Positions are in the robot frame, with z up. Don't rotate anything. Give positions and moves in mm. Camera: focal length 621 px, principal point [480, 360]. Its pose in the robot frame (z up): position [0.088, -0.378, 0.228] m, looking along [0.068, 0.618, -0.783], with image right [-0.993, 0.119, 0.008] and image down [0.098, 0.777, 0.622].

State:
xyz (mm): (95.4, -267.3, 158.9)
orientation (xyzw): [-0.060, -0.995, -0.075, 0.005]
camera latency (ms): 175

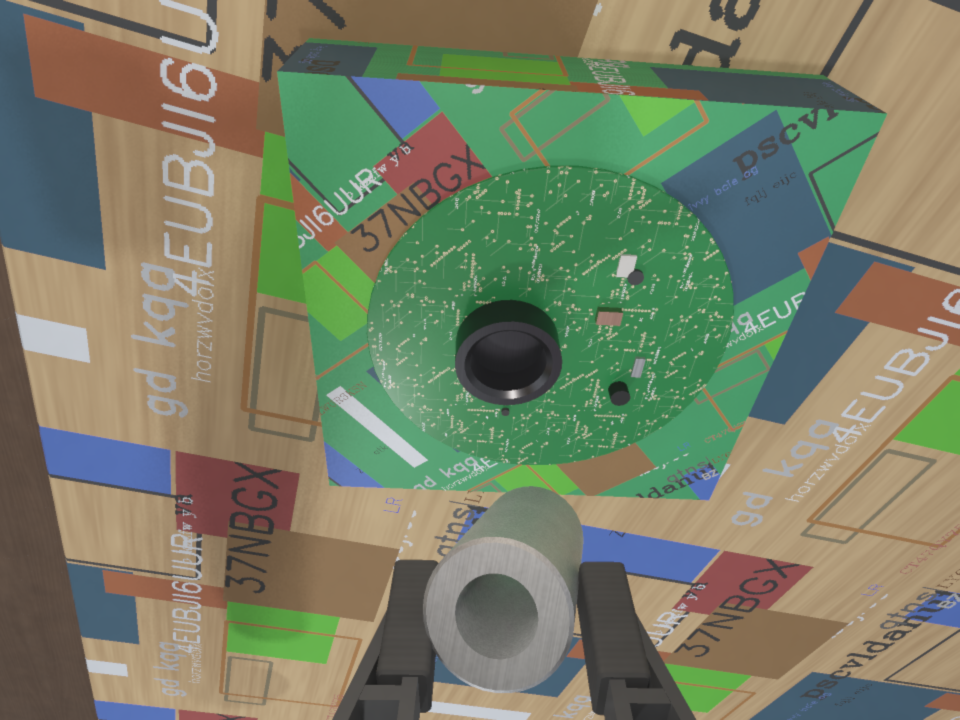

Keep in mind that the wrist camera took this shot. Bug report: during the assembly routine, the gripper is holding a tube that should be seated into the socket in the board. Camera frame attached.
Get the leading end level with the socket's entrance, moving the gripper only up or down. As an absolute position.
(95.4, -267.3, 84.0)
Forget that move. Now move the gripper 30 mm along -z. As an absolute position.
(95.4, -267.3, 128.9)
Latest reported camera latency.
175 ms
